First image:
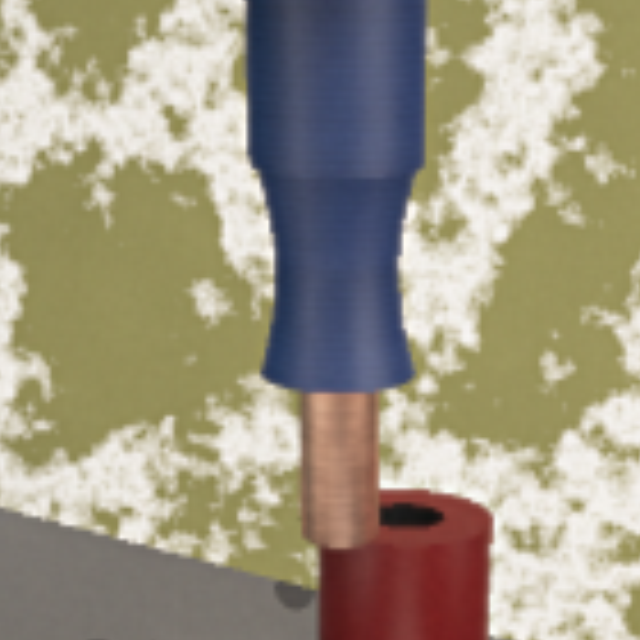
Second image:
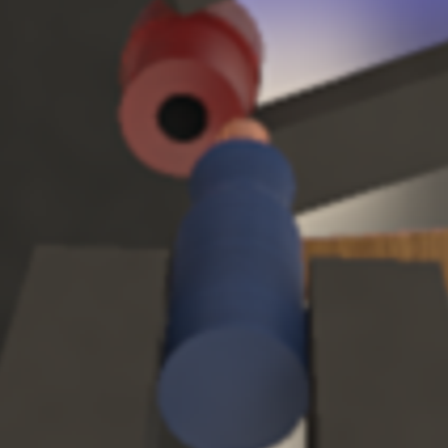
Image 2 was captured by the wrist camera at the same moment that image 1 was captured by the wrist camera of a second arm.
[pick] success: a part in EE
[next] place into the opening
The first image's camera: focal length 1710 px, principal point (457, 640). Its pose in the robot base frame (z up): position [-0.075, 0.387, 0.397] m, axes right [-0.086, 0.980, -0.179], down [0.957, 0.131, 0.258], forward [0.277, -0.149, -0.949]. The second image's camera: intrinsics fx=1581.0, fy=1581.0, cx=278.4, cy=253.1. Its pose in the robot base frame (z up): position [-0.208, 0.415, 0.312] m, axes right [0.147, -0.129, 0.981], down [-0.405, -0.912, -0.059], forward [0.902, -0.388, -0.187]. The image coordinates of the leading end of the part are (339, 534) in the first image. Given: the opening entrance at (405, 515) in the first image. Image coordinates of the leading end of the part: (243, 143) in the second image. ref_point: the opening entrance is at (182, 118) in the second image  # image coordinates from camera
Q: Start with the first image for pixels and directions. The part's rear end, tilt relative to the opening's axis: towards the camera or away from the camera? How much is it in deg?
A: Towards, 1 degree
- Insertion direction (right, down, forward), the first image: [-0.03, 0.92, 0.39]
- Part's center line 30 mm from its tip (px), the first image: (336, 113)
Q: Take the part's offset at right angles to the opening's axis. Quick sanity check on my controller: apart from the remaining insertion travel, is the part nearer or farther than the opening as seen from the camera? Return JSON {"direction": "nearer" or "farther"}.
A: {"direction": "nearer"}
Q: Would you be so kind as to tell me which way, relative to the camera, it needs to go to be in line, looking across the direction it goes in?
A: Away from the camera
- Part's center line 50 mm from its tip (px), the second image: (234, 366)
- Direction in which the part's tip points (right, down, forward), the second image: [-0.01, -0.43, 0.90]
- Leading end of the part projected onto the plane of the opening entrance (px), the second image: (243, 142)
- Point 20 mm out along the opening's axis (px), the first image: (412, 253)
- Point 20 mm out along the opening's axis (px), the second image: (167, 188)
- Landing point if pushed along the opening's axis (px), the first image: (339, 537)
